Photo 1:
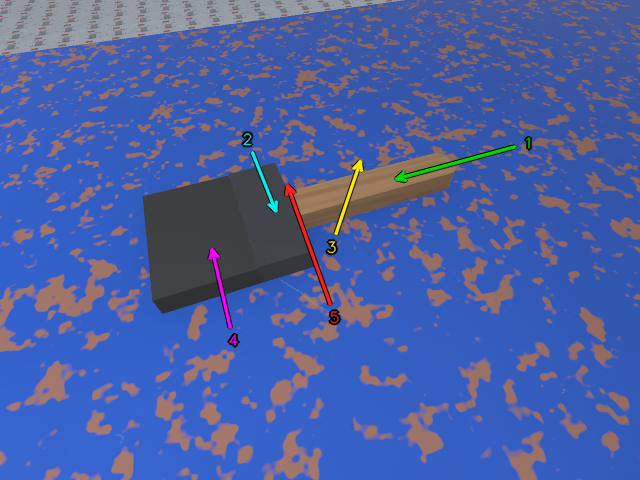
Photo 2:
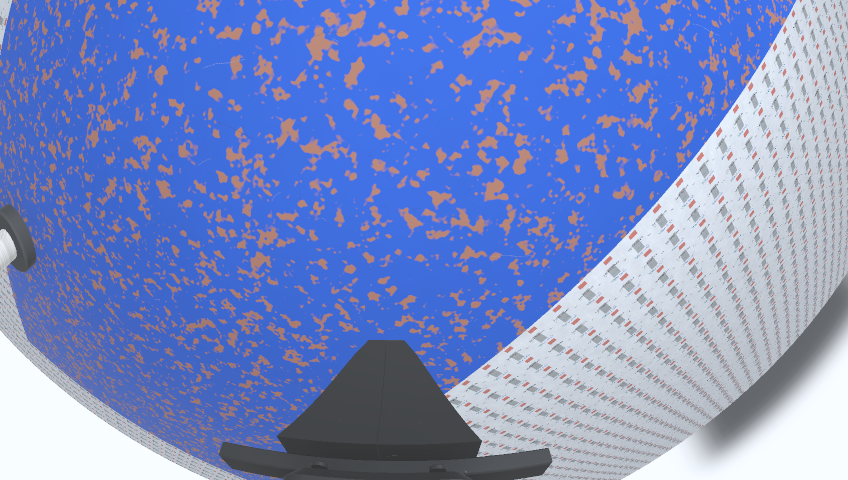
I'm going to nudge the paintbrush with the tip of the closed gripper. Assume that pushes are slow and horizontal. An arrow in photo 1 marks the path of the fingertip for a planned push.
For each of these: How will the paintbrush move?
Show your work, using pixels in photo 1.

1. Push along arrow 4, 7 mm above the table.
Center of mass: (276, 215)
Path: (230, 327) to (212, 249)
Looking along the push, its line passes 35 mm left of the center of mass.
Pushing on the left turns it clockwise.
Answer: It slides, and turns clockwise by about 15° (seen from above).
